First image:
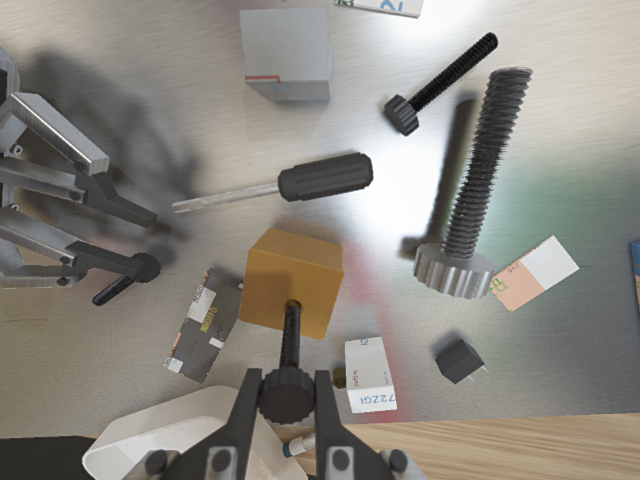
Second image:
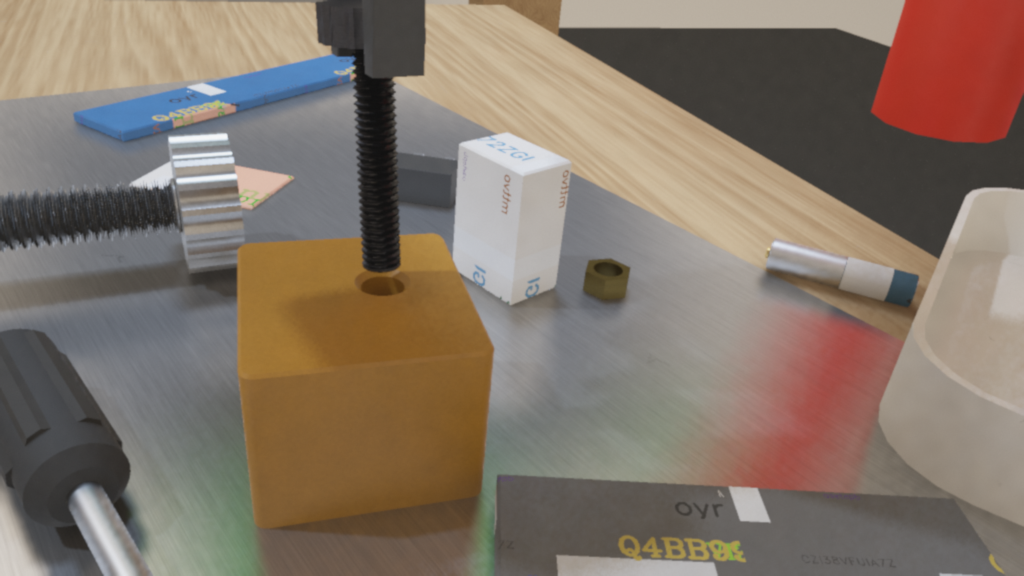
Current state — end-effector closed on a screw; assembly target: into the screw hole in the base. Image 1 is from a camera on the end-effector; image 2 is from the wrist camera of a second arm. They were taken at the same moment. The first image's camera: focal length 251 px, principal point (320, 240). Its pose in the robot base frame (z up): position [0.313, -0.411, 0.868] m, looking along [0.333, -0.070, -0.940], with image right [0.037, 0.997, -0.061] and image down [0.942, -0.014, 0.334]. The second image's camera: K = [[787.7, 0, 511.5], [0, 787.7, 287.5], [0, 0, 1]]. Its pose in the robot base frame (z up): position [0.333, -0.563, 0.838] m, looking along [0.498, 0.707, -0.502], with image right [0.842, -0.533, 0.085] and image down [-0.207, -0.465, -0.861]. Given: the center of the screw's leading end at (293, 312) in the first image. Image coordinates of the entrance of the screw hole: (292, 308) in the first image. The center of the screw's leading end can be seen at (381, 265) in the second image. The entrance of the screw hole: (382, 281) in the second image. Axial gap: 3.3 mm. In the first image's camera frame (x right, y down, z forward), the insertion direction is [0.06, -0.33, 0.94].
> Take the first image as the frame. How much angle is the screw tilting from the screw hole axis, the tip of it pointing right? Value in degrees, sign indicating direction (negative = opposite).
-6.6
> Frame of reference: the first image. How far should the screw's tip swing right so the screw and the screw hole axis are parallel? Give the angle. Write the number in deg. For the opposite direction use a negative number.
6.6
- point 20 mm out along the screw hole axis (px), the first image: (285, 334)
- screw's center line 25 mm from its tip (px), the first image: (290, 348)
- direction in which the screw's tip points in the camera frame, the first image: [-0.06, -0.34, 0.94]
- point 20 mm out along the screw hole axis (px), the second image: (383, 191)
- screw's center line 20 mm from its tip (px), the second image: (377, 169)
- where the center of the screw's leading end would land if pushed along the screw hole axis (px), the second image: (381, 280)
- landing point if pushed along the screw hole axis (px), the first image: (294, 308)
